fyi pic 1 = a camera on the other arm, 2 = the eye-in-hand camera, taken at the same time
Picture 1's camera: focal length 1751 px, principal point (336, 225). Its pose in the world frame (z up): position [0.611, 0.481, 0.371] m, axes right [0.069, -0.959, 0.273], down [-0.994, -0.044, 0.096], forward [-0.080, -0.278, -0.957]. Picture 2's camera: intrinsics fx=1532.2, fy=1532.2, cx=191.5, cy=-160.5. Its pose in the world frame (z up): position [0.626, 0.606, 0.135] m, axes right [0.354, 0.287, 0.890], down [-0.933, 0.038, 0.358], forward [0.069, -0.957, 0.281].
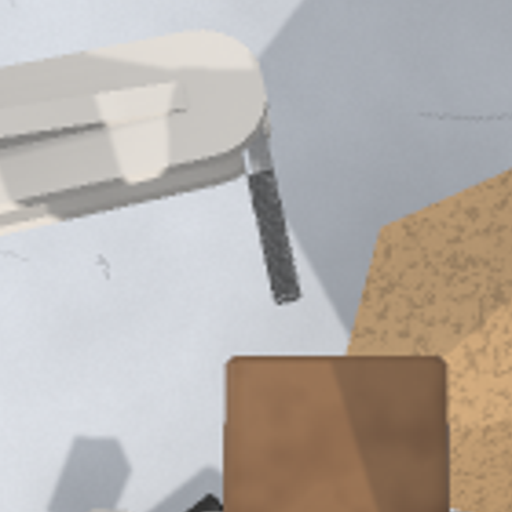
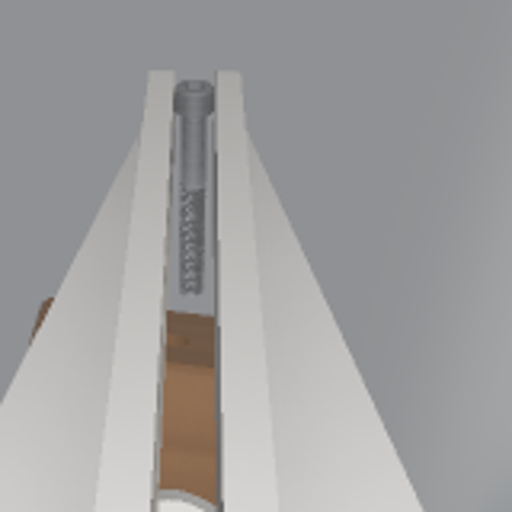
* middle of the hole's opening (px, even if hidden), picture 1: (320, 370)

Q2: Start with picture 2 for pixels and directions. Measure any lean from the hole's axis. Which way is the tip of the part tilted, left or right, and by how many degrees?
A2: Right, 6 degrees

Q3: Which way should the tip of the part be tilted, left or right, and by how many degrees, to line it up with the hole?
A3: Left, 6 degrees
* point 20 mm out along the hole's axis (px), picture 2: (193, 172)
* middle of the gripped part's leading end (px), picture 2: (191, 290)
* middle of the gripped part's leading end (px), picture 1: (288, 300)
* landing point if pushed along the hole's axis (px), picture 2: (183, 350)

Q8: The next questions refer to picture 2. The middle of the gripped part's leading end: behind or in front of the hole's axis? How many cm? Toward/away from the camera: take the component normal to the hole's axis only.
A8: in front, 0.31 cm

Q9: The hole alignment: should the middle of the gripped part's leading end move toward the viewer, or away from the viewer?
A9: away
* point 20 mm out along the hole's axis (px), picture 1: (320, 174)
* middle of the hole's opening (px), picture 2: (172, 340)
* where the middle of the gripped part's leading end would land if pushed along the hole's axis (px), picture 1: (288, 369)
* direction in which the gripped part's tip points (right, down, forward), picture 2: [-0.02, 0.98, 0.22]
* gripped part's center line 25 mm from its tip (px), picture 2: (194, 88)

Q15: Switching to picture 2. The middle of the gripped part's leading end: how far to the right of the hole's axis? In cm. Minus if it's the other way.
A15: 0.15

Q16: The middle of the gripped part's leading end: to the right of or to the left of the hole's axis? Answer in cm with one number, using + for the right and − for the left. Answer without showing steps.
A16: 0.15
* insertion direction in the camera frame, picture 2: [-0.12, 0.99, 0.00]

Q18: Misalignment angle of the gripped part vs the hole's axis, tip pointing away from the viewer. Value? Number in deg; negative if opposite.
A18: 13

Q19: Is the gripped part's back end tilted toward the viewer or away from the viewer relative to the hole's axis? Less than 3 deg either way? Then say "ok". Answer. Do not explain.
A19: toward
